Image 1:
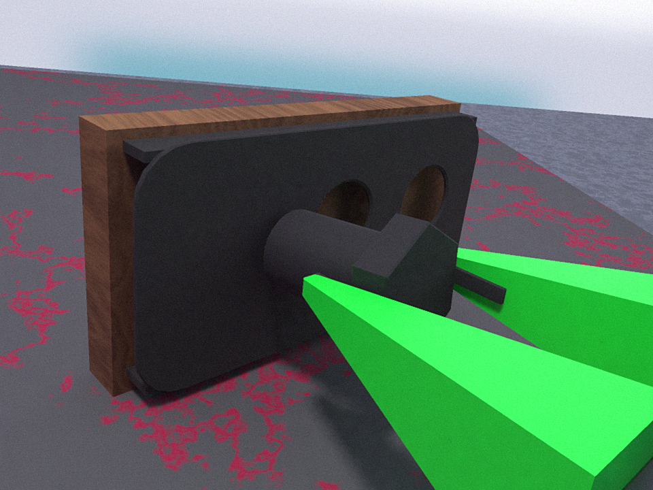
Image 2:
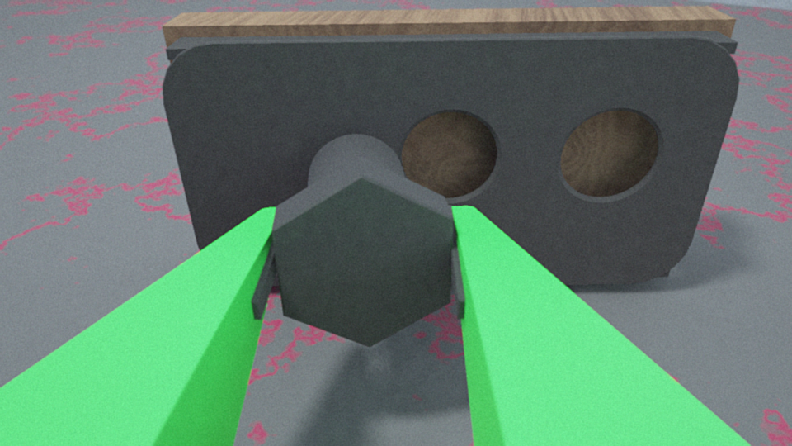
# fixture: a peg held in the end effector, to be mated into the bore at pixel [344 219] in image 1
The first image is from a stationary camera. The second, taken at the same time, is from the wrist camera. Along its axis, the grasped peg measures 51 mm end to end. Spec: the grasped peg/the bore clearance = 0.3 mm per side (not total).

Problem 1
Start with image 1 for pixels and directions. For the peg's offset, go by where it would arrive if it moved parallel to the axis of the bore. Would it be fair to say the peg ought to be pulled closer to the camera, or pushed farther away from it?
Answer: pushed
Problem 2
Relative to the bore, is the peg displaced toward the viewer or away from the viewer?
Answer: Toward the viewer
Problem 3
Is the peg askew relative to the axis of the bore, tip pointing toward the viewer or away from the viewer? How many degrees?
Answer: toward, 3 deg
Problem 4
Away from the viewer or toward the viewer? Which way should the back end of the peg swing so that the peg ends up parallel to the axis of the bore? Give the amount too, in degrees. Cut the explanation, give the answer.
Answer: toward, 3 deg
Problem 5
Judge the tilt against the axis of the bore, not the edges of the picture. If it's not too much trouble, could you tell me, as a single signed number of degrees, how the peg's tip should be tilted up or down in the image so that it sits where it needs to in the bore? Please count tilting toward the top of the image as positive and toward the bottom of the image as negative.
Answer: +8°
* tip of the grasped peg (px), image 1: [289, 248]
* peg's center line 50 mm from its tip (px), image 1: [420, 294]
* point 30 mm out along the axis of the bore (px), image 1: [408, 250]
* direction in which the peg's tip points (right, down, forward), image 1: [-0.76, -0.24, 0.61]
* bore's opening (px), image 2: [449, 158]
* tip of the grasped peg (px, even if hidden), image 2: [356, 177]
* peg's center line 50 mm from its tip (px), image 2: [365, 267]
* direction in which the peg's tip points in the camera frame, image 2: [-0.10, -0.45, 0.89]
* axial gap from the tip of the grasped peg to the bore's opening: 2.8 mm
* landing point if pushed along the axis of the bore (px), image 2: [356, 172]
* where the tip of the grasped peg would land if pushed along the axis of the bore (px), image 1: [283, 245]
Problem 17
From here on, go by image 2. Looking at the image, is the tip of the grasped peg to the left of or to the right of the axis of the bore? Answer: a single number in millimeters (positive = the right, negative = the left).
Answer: -27.0
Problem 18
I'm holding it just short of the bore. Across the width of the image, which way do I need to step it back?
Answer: To the right.
